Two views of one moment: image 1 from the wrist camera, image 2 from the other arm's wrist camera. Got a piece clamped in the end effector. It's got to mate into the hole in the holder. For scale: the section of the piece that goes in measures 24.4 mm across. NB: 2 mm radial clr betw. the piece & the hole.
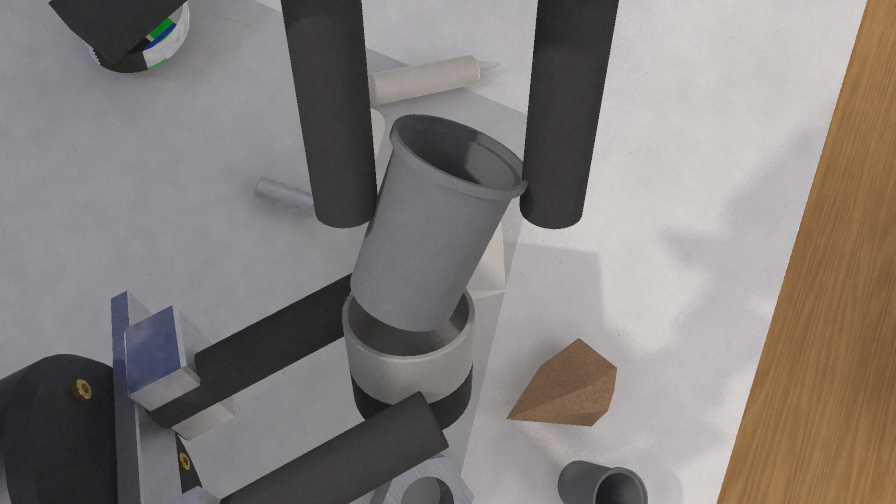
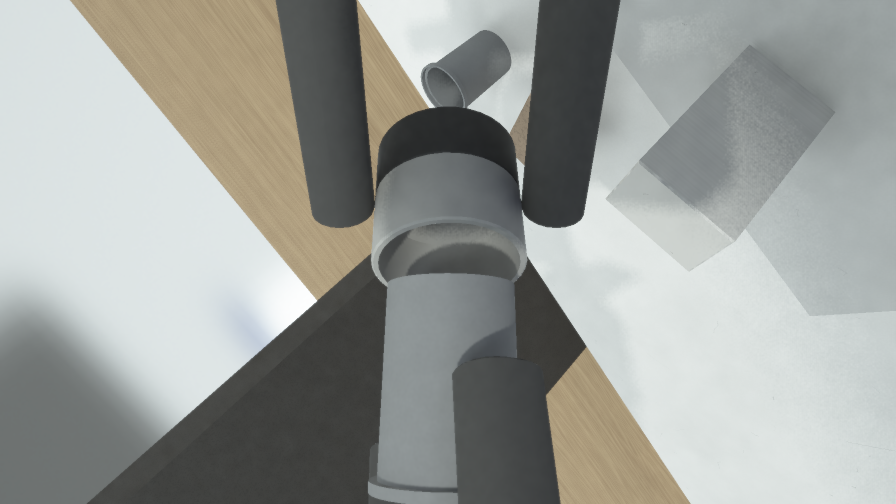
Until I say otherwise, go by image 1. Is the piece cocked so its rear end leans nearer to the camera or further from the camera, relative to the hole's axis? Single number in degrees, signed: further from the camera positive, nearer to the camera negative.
+6
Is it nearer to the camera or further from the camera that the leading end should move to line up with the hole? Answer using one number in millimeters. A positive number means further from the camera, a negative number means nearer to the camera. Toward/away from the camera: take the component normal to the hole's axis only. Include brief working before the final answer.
Image 1: leading end at (402, 294), hole at (408, 309)
Image 2: leading end at (450, 285), hole at (449, 265)
Let g be the gap along the axis, d the offset away from image 1's camera, and s the offset to the right in image 1
s ≈ -1.2 mm
In image 1 it looks 3.5 mm out along the axis: 0.7 g + 0.71 d = 3.5
In image 2 it looks 0.2 mm across the axis (right is positive): 0.94 d - 0.33 s = 0.2
Solving: g = 5.2 mm, d = -0.2 mm
Final answer: +0.2
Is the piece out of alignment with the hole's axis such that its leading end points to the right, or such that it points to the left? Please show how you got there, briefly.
Leading end at (402, 294)
30 mm back along its center line: (449, 182)
If it were straight, that would be at (395, 184)
The difference has a component of 54.5 px to the right
At about 5.01 px/mm, that's 54.5 / 5.01 = 10.9 mm
Its rear end leans asin(10.9 / 30) = 21° that way, so its leading end points to the left
Final answer: Left
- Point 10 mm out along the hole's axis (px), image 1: (406, 277)
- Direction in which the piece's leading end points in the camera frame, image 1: [-0.35, 0.79, 0.50]
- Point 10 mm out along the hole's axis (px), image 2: (450, 309)
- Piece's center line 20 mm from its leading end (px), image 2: (450, 391)
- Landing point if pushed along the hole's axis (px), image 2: (450, 262)
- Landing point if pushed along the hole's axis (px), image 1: (403, 310)
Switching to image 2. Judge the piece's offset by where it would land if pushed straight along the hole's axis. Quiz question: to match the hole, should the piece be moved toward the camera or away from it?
Away from it
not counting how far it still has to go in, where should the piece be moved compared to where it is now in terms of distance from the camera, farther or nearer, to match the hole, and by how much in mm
farther, 1.2 mm
